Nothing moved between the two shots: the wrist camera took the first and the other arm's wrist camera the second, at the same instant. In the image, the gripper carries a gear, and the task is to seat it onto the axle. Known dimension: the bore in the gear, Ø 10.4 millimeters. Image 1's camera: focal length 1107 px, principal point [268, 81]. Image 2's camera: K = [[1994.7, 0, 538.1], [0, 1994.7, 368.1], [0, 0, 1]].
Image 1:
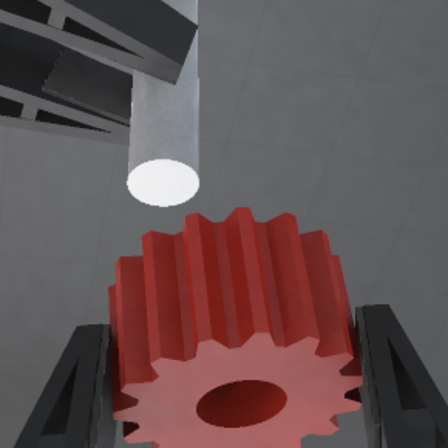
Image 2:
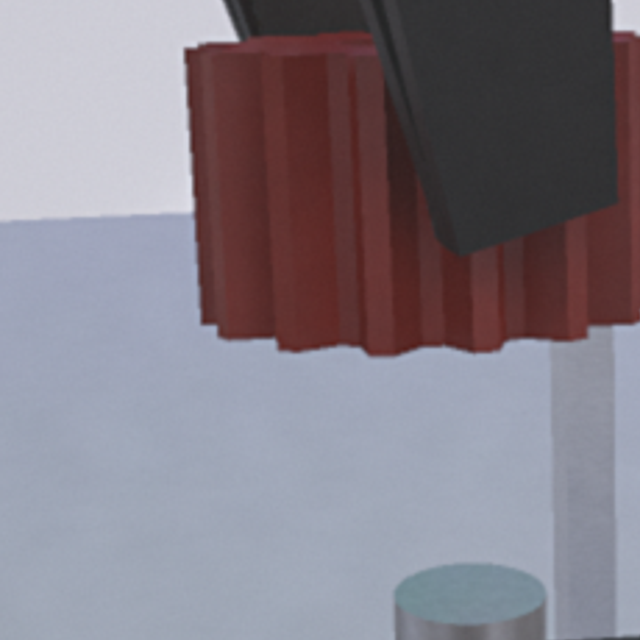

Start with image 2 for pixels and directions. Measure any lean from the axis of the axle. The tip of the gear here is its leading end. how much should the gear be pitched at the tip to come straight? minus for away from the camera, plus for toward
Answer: -4.7°
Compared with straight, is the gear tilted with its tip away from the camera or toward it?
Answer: It's tilted with its tip toward the camera.
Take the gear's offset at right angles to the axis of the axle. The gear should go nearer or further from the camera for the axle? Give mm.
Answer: Nearer, 7.6 mm.
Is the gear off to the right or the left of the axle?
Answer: It's off to the left.
